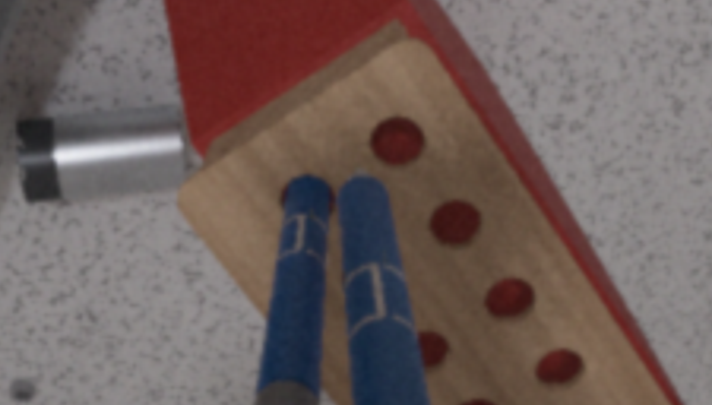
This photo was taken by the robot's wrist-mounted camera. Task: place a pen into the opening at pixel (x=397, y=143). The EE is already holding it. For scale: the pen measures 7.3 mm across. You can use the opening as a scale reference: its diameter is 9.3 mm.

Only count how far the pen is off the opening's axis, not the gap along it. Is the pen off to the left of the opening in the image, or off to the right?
It's off to the left.
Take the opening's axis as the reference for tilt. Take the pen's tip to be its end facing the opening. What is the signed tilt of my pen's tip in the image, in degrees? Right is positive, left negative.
-2°
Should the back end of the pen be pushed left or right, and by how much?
Left, 2°
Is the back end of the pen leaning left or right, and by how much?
Right, 2°
